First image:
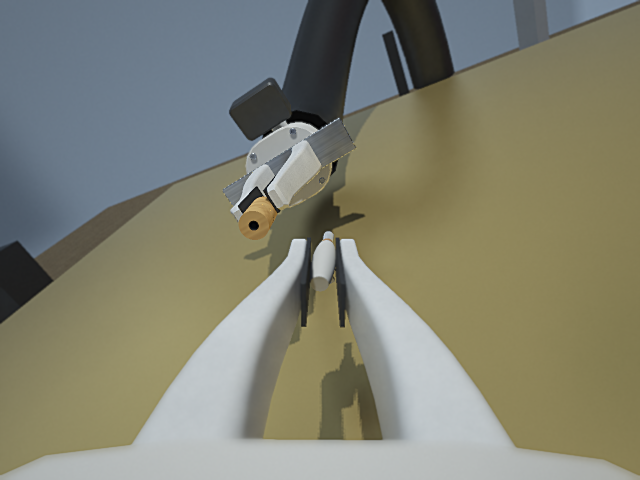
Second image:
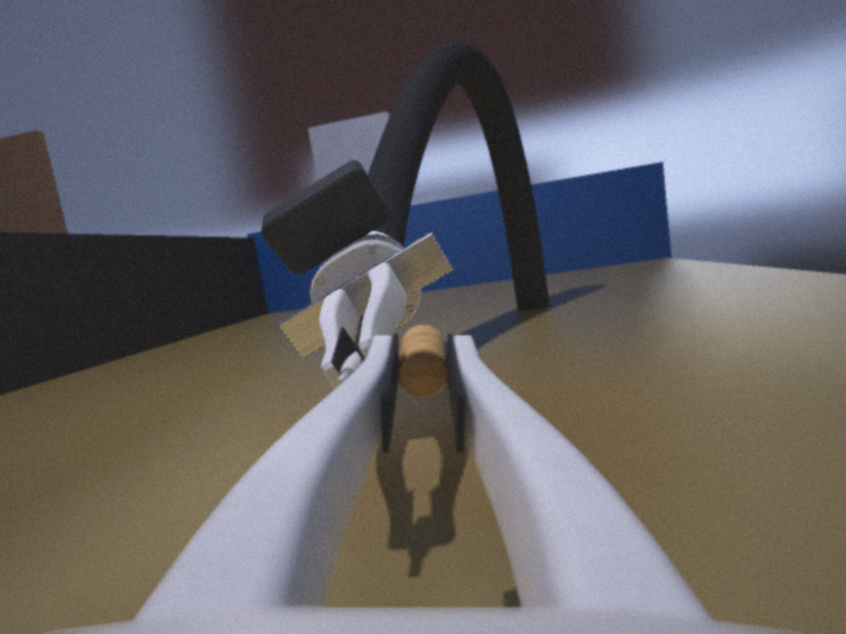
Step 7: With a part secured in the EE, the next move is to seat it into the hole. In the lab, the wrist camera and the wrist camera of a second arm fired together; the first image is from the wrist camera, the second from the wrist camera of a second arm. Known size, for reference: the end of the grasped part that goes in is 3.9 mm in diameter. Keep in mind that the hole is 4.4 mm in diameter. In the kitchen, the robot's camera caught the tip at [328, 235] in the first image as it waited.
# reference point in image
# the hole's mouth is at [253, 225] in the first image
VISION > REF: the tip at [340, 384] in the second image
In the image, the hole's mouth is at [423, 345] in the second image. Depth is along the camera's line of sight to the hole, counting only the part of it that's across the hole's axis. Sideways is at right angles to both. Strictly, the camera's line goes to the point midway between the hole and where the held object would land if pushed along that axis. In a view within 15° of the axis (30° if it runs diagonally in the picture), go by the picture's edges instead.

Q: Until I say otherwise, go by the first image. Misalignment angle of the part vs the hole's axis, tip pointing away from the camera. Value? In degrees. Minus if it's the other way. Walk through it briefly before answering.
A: If it were straight, the part would be seen about 20° from end-on
It's seen about 27° from end-on
Its back end leans 27 - 20 = 7° farther from the camera, so its tip points closer to the camera
So: -7
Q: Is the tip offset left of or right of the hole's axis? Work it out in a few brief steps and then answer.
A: Tip at [328, 235], hole at [253, 225]
Gap along the axis ≈ 9.4 mm
Pushed straight in, it lands at [329, 227]
Its miss has a component of 71.6 px right
Scale that way ≈ 2.41 px/mm
Offset = 71.6 / 2.41 = 29.7 mm
So: Right
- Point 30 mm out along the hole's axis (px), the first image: [234, 253]
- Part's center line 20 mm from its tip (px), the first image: [323, 261]
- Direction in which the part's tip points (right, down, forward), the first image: [0.11, -0.45, 0.88]
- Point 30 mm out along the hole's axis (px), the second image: [423, 319]
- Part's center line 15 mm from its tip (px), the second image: [352, 370]
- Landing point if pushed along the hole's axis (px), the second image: [335, 396]
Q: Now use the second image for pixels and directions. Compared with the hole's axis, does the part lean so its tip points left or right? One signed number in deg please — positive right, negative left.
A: -7
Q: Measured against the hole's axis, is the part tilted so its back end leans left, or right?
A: Right
